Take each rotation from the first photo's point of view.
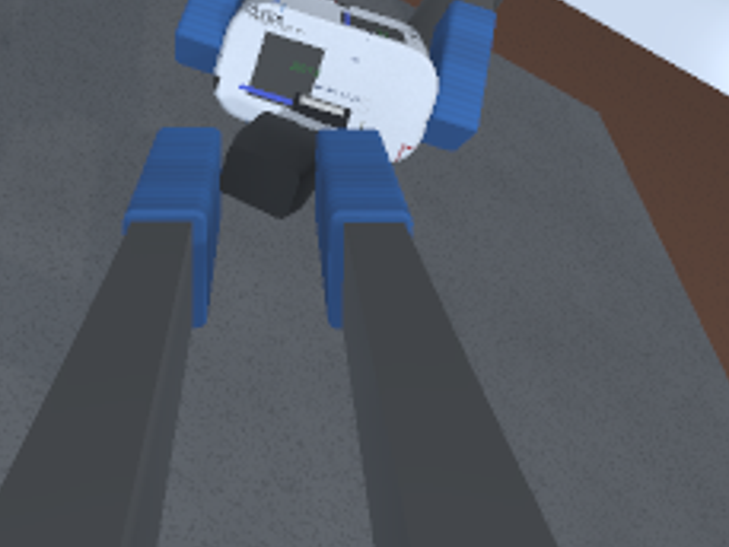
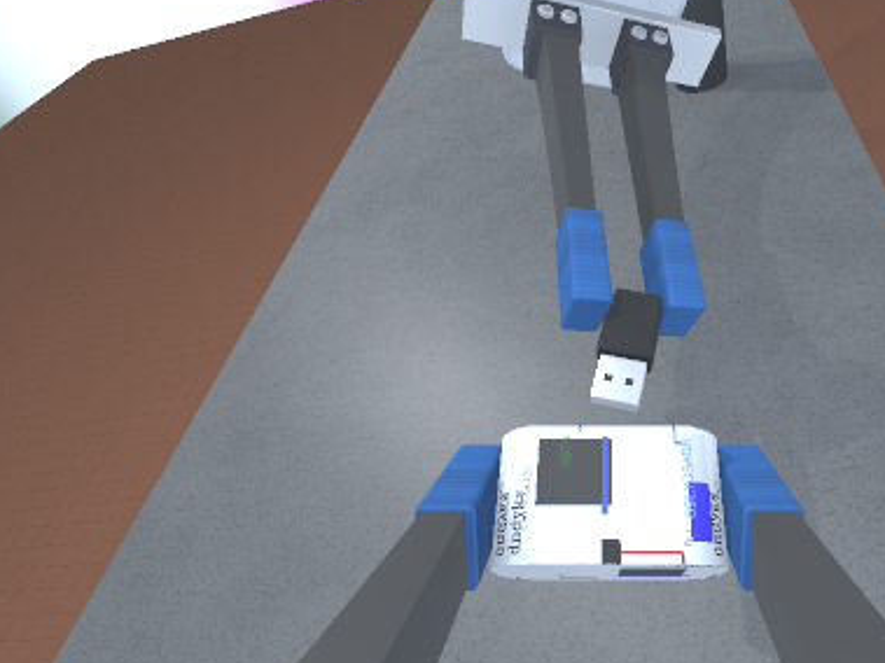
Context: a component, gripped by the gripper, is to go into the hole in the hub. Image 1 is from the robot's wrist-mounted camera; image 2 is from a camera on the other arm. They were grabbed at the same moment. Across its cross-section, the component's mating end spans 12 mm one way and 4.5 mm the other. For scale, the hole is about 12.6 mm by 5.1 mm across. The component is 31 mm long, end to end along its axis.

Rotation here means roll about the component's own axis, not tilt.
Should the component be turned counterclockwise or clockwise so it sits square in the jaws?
Counterclockwise
